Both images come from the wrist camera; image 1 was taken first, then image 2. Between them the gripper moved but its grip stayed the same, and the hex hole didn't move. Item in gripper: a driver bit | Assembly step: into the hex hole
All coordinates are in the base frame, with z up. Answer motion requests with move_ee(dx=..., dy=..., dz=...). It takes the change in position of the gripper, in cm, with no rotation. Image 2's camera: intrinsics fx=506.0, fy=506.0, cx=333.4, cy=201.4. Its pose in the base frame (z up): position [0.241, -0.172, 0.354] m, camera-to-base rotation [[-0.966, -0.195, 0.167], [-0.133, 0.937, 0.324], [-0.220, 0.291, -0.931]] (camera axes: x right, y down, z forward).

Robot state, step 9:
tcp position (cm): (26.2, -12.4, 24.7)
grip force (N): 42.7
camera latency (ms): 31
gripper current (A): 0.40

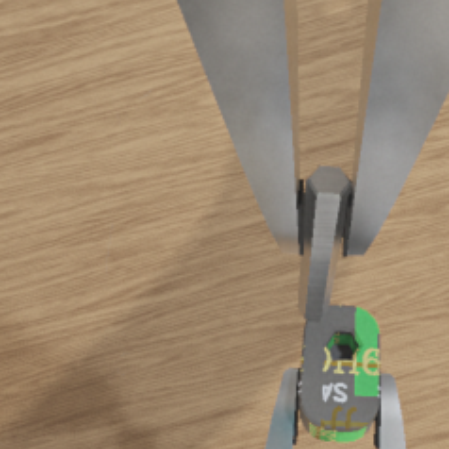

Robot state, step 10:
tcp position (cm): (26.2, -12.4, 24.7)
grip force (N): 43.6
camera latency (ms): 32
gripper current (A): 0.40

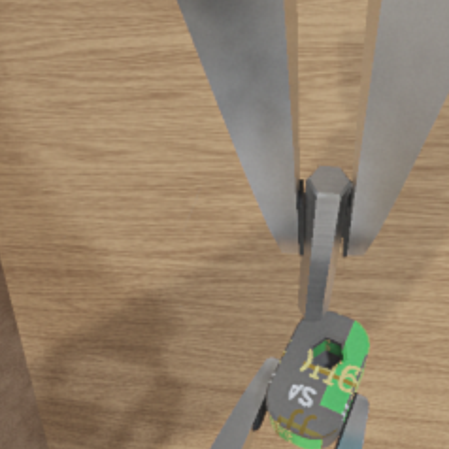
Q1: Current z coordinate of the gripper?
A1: 24.7
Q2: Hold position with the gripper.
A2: move_ee(dx=0.0, dy=0.0, dz=0.0)
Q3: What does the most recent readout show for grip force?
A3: 43.6 N
